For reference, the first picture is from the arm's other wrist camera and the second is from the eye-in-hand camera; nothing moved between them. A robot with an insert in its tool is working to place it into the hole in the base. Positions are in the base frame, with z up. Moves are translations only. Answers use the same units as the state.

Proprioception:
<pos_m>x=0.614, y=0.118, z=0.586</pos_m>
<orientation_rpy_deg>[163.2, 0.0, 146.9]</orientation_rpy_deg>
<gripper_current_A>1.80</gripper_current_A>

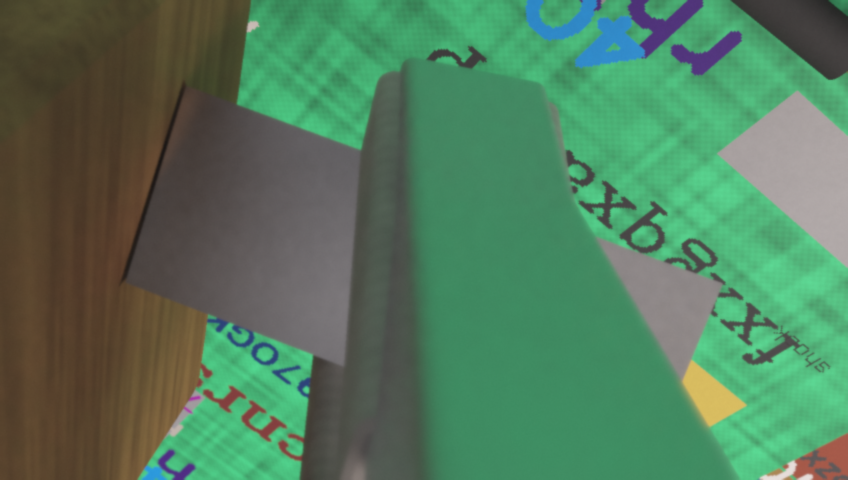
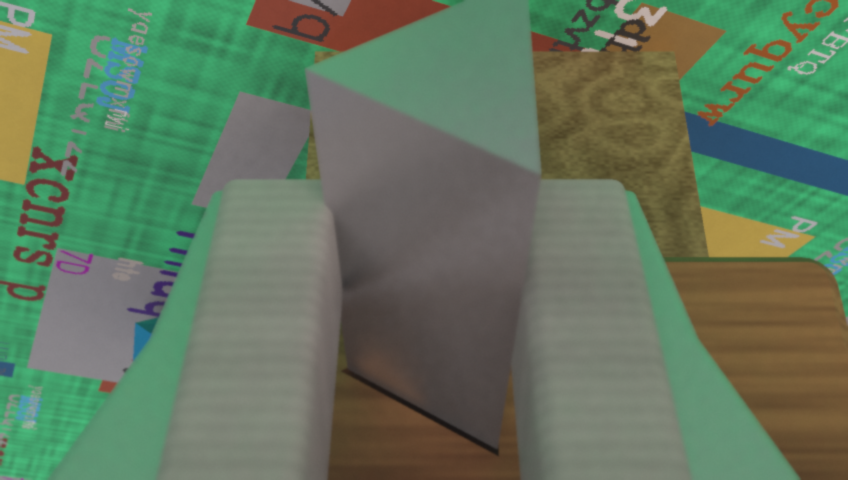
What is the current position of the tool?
x=0.614, y=0.118, z=0.586
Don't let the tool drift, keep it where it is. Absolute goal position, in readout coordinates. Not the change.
x=0.614, y=0.118, z=0.586
